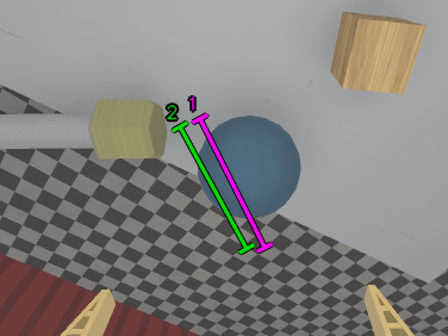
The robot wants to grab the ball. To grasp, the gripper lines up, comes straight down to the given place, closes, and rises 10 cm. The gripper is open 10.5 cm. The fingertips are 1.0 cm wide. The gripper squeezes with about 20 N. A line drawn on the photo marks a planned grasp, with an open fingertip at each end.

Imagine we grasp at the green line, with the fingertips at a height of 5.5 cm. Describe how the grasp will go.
It slips out as the fingers close.
